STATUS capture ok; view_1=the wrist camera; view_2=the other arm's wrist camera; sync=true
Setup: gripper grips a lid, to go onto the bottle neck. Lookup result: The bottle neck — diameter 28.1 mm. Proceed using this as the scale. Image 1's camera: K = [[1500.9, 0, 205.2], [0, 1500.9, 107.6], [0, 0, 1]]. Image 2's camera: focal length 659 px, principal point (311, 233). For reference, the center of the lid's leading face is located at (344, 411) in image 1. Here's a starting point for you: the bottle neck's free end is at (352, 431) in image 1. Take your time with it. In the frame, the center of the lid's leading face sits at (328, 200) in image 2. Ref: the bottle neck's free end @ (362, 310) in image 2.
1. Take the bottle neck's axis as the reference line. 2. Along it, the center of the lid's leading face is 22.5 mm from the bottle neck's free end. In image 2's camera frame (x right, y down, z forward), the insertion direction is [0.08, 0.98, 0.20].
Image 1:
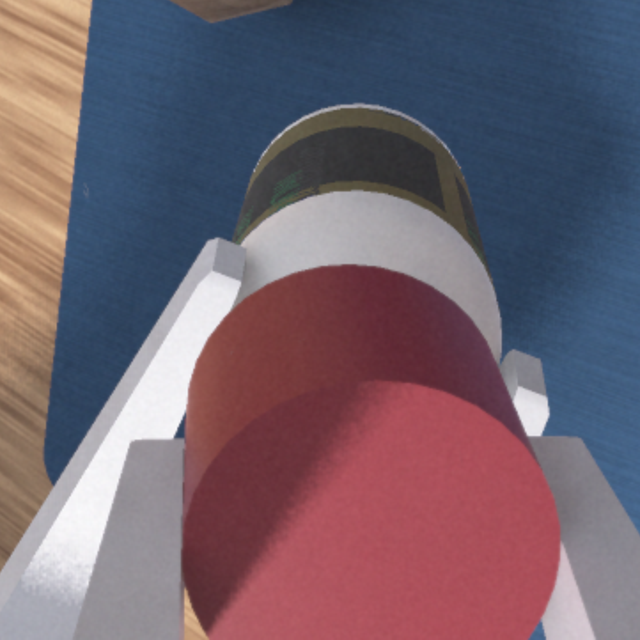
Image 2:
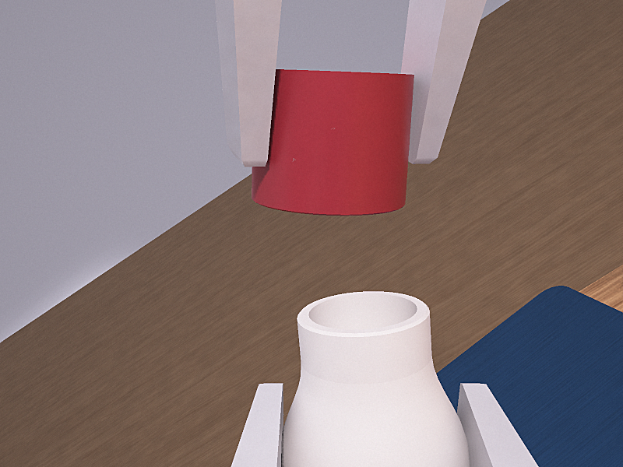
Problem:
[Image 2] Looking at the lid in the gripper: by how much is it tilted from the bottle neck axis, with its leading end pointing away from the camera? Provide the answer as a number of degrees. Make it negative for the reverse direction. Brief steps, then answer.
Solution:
If it were straight, the lid would be seen about 81° from end-on
It's seen about 80° from end-on
Its rear end leans 81 - 80 = 1° towards the camera, so its leading end points away from the camera
So: +1

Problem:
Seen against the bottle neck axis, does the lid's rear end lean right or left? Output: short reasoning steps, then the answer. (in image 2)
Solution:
Leading end at (328, 200)
20 mm back along its center line: (332, 108)
If it were straight, that would be at (320, 108)
The difference has a component of 11.1 px right
At about 4.65 px/mm, that's 11.1 / 4.65 = 2.4 mm
Its rear end leans asin(2.4 / 20) = 7° that way, so its leading end points left
So: right

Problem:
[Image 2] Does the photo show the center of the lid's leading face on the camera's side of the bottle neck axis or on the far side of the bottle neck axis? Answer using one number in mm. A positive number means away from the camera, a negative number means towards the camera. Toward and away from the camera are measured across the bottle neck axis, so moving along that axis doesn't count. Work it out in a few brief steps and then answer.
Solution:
Image 2: leading end at (328, 200), bottle neck at (362, 310)
Image 1: leading end at (344, 411), bottle neck at (352, 431)
Let g be the gap along the axis, d the offset away from image 2's camera, and s the offset to the right in image 2
s ≈ -5.7 mm
In image 2 it looks 24.7 mm out along the axis: 0.95 g + 0.32 d + 0.01 s = 24.7
In image 1 it looks -2.1 mm out along the axis: 0.4 g - 0.84 d + 0.36 s = -2.1
Solving: g = 22.4 mm, d = 10.7 mm
So: +10.7
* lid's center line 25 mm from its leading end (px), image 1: (367, 537)
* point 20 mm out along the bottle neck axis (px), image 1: (351, 505)
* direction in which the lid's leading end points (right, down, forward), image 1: [0.00, -0.27, 0.96]
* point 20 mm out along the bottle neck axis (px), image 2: (356, 218)
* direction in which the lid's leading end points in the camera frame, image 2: [-0.04, 0.97, 0.23]
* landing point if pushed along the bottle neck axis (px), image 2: (335, 296)
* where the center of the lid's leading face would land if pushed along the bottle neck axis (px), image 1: (346, 337)

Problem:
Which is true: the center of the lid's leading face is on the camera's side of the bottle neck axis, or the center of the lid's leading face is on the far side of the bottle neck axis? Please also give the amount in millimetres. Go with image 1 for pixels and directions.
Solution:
camera's side, 12.2 mm

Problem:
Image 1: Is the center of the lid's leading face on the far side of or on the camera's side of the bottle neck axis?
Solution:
camera's side
